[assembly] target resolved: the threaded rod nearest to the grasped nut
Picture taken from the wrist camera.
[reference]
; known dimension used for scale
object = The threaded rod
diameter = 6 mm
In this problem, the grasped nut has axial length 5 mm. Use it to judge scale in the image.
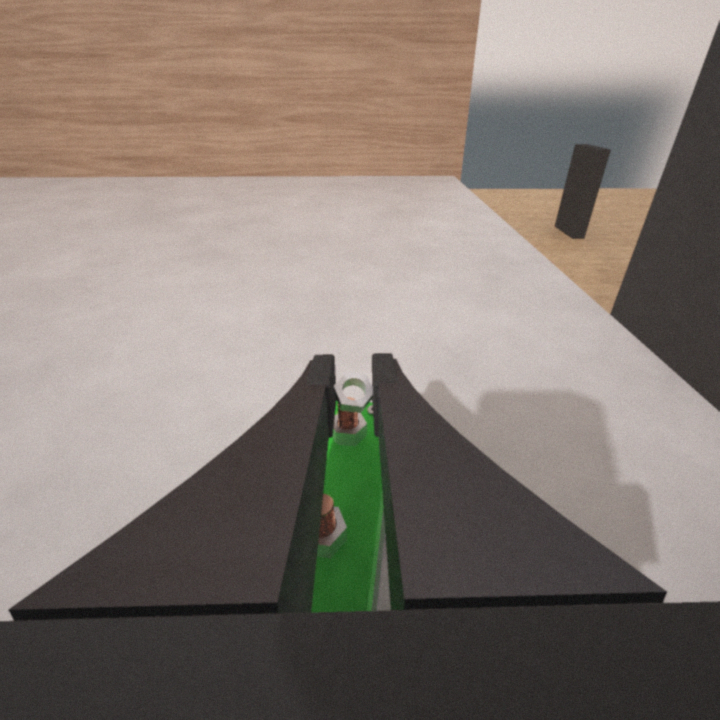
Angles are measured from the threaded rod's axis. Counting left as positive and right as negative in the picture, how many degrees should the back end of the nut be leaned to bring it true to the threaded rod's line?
4°
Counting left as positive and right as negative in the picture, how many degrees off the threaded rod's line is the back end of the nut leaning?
-4°
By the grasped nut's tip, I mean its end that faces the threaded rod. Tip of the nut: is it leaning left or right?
Left.
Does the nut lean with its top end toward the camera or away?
toward
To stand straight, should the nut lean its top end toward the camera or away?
away
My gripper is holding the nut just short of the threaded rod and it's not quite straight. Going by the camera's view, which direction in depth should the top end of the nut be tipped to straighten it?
Away from the camera
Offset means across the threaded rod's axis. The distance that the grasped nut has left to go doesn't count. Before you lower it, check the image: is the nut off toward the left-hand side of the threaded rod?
No
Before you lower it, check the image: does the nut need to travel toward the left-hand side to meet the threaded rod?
Yes
